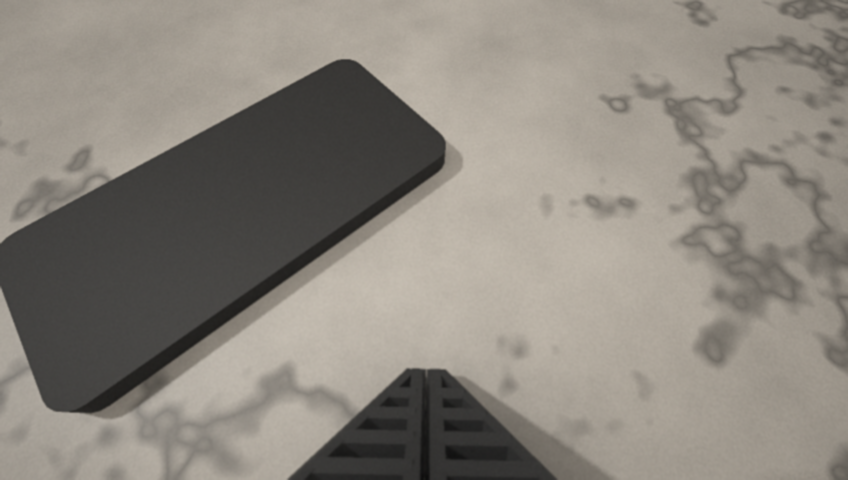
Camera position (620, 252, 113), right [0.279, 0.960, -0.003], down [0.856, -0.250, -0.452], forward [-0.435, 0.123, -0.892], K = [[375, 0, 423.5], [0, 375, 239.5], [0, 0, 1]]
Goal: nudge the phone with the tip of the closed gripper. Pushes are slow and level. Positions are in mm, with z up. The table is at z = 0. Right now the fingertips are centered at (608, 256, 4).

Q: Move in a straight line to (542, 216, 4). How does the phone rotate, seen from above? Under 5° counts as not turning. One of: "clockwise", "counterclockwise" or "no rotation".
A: no rotation

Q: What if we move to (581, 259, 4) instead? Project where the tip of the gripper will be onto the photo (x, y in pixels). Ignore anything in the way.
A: (410, 286)

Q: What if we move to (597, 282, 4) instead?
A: (502, 313)

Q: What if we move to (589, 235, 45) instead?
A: (292, 284)
